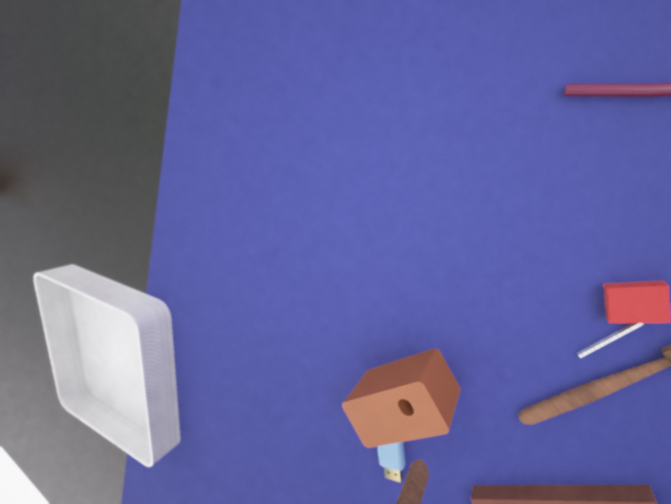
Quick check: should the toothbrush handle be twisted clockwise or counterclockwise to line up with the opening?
clockwise
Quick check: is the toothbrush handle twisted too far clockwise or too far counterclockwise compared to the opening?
counterclockwise
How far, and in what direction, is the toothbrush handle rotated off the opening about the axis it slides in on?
16 degrees counterclockwise
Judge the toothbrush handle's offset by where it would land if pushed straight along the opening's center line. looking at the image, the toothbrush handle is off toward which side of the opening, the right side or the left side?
the right side
